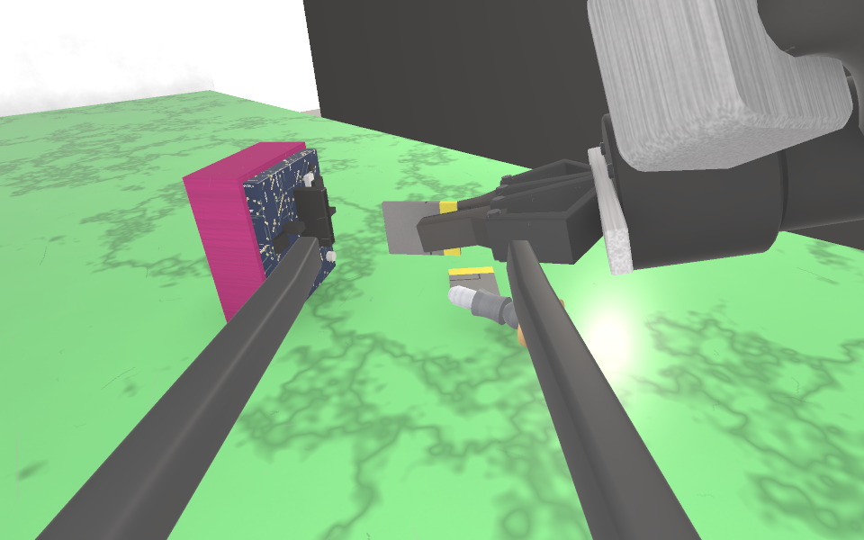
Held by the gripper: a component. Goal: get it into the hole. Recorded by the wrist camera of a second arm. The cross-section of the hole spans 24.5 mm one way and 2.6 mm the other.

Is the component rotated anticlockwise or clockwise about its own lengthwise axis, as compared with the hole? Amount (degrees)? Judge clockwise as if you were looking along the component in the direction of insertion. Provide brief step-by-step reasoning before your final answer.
Across its leading end, its midline runs from (382, 202) to (389, 252)
Matched to the hole, that would run from (382, 201) to (389, 253)
So it's rolled about 2° anticlockwise
Answer: anticlockwise, 2 deg
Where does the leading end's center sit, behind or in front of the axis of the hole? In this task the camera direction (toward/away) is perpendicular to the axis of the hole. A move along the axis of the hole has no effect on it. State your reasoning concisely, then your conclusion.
Leading end at (386, 228), hole at (328, 217)
Gap along the axis ≈ 28.9 mm
Pushed straight in, it lands at (324, 225)
Its miss has a component of 4.5 px toward the viewer
Scale that way ≈ 0.98 px/mm
Offset = 4.5 / 0.98 = 4.6 mm
Answer: in front
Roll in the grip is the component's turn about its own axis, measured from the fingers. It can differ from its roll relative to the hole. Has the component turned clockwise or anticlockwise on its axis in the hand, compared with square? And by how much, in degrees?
anticlockwise, 4 deg
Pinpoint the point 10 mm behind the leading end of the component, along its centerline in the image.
(408, 228)
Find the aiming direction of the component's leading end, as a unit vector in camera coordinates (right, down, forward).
[-0.97, -0.03, 0.25]
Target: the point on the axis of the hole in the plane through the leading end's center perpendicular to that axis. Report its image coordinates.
(389, 219)
